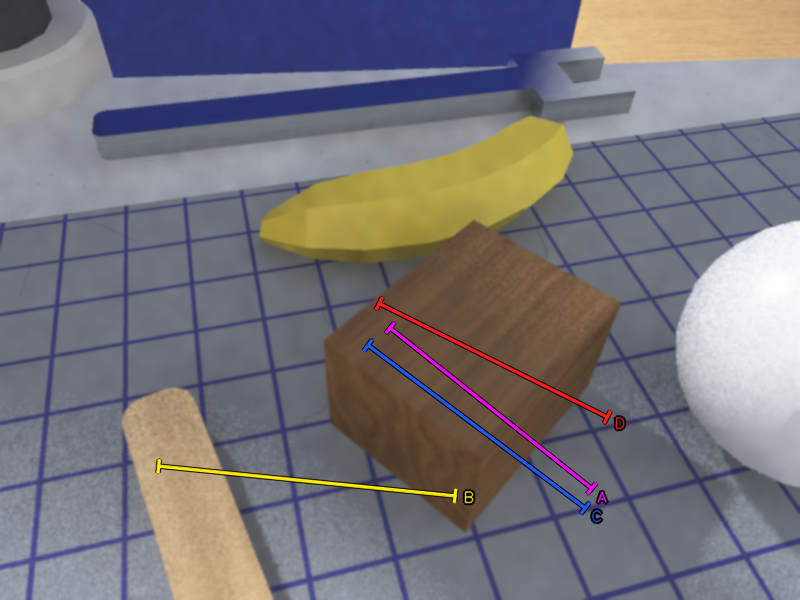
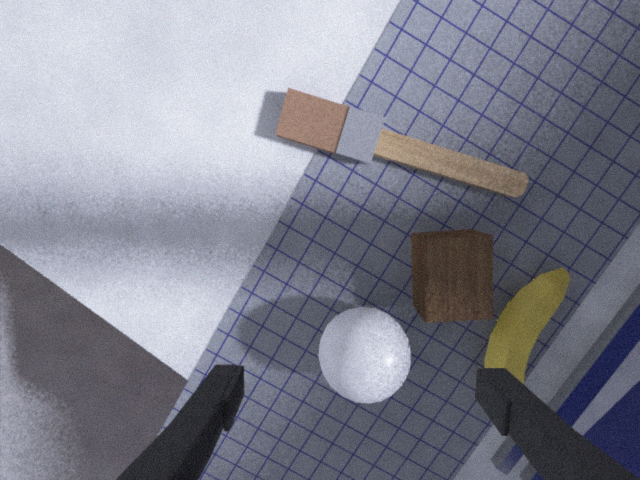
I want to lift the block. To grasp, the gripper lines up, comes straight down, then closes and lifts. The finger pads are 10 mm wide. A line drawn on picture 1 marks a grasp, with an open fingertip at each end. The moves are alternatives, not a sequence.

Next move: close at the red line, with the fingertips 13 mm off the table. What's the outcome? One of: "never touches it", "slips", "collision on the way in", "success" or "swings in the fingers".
success

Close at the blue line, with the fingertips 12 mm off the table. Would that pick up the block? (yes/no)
yes

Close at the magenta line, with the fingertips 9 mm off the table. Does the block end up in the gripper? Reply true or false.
true
